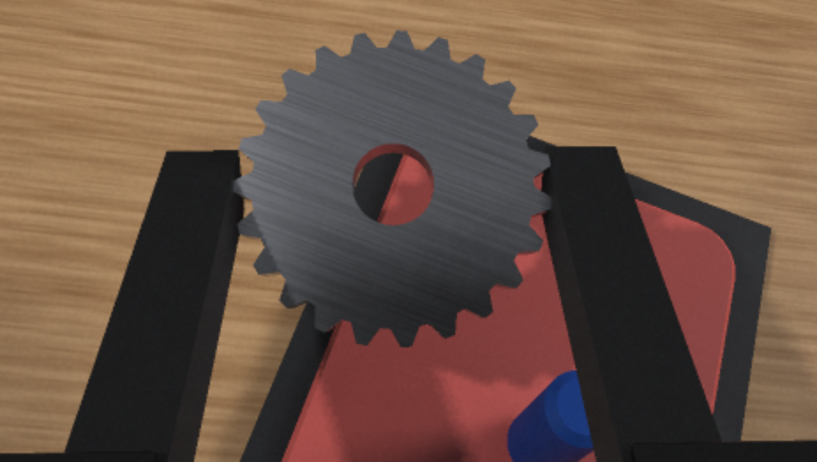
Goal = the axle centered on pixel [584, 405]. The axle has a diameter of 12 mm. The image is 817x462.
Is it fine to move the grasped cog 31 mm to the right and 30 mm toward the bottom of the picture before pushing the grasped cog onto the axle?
Not yet. Tilt the grasped cog's back end 8° to the right and 20° toward the top of the picture, pivoting on its leading end. Then make that move, and guide it straight on.
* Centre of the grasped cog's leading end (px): [393, 191]
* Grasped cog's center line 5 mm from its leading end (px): [393, 187]
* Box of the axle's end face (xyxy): [557, 377, 612, 435]
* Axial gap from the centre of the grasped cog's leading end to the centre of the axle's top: 9 mm
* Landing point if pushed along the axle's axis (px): [384, 215]
